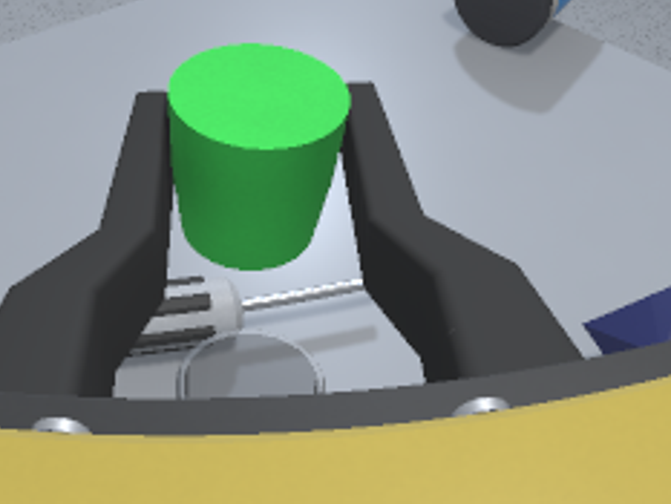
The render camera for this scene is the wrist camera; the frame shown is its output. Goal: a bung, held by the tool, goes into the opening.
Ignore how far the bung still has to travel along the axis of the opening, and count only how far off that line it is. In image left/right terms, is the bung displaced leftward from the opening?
Yes
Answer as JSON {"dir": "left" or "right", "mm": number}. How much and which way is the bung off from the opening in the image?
{"dir": "left", "mm": 2.6}
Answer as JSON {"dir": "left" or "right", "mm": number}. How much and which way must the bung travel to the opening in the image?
{"dir": "right", "mm": 2.6}
